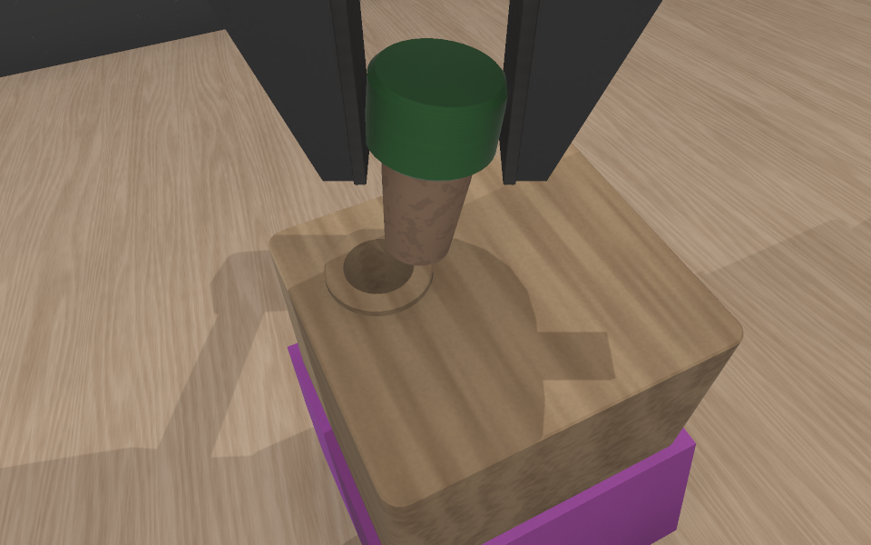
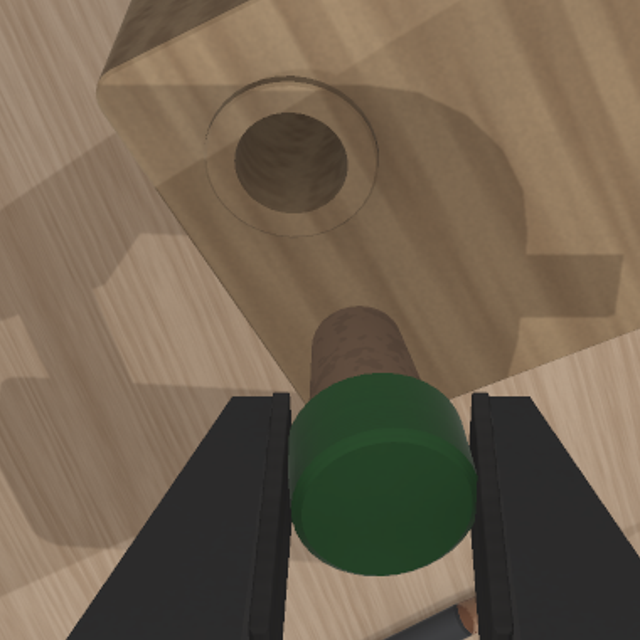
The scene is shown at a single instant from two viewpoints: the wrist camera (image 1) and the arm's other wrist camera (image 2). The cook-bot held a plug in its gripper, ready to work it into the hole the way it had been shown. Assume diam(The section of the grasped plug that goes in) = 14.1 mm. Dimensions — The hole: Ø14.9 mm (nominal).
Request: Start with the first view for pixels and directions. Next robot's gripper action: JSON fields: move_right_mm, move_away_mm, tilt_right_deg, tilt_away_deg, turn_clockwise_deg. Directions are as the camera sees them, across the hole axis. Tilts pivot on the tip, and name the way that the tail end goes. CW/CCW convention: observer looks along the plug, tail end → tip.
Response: {"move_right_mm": -7.6, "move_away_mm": 13.7, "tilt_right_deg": -7, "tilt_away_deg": -4, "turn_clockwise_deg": 0}
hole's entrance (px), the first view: (378,265)
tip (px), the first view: (417,242)
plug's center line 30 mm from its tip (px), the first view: (437,87)
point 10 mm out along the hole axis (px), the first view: (375,233)
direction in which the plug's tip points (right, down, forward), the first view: [-0.11, 0.68, 0.73]
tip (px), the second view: (357,344)
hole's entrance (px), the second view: (291,164)
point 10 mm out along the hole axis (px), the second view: (286,203)
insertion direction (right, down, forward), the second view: [0.00, -0.64, 0.77]
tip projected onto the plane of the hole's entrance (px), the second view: (359,247)
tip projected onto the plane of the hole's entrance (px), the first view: (419,316)
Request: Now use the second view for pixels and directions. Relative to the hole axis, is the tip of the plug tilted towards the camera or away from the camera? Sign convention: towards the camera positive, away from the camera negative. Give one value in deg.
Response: -6
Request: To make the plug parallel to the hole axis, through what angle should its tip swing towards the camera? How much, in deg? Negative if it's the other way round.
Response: 6
